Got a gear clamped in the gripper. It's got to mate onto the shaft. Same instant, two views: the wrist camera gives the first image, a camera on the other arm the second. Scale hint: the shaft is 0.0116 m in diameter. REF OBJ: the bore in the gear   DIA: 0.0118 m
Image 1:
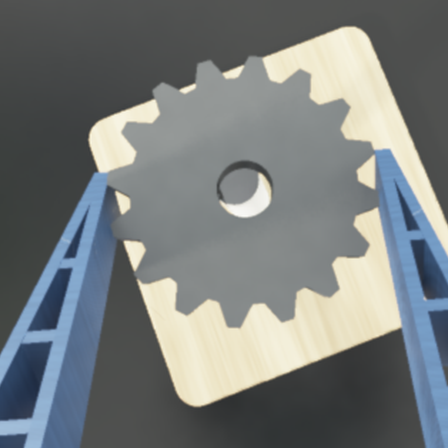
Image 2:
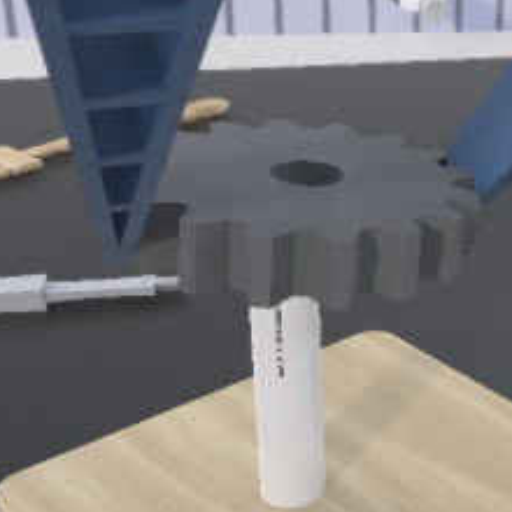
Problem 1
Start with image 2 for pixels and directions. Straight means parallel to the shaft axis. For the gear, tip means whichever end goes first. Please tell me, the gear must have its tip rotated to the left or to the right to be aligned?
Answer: To the right.
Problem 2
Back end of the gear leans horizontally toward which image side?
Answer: Right
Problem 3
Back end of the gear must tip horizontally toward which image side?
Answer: Left
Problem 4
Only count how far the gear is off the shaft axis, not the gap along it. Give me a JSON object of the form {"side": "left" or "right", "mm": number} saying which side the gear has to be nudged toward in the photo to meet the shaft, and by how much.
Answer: {"side": "left", "mm": 3.7}
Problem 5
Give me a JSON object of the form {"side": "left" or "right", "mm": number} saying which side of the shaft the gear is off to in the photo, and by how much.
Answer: {"side": "right", "mm": 3.7}
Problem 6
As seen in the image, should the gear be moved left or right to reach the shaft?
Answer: Left
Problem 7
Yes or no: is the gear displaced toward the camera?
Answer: Yes
